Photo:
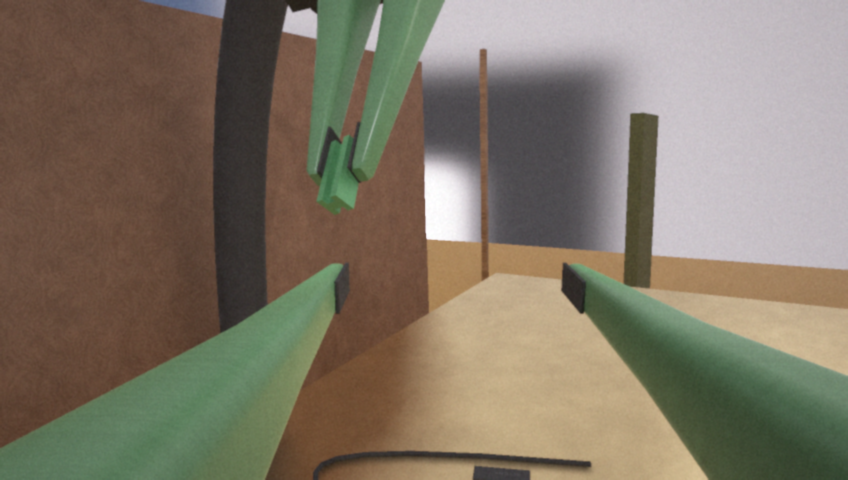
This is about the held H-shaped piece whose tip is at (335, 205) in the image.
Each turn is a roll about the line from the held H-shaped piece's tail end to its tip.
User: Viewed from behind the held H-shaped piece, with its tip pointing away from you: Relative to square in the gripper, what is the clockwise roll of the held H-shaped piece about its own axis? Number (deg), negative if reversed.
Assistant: 15
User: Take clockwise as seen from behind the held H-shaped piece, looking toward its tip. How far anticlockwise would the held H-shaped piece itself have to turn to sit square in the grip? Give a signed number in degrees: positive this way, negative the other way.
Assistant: 15
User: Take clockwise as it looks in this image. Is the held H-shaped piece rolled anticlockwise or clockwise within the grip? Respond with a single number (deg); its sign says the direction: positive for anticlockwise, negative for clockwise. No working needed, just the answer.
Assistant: 15
